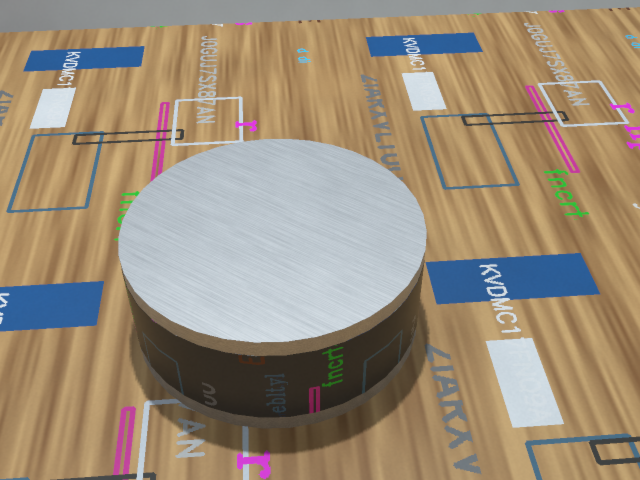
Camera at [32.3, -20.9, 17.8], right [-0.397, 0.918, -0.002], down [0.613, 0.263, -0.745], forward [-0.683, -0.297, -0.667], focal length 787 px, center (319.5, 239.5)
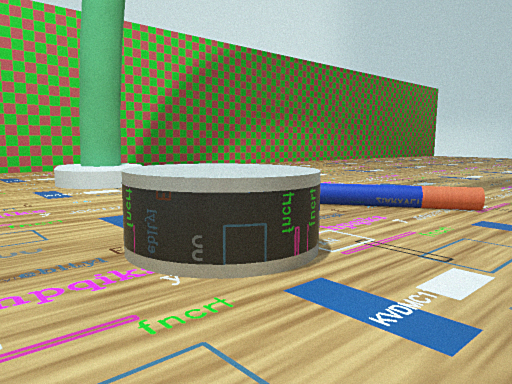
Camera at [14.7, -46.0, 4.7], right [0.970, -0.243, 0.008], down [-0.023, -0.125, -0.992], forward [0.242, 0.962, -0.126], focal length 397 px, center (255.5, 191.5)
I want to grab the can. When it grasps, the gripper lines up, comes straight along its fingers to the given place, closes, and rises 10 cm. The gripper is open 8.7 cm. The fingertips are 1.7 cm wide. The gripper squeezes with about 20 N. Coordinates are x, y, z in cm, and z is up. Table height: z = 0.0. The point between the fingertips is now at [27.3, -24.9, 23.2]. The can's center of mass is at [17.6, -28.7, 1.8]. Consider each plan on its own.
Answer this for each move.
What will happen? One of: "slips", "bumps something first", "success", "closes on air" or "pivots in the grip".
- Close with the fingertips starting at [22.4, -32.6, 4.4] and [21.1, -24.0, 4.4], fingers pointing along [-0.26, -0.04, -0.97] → closes on air
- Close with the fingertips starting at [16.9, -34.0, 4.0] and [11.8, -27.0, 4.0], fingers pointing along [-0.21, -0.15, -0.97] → closes on air
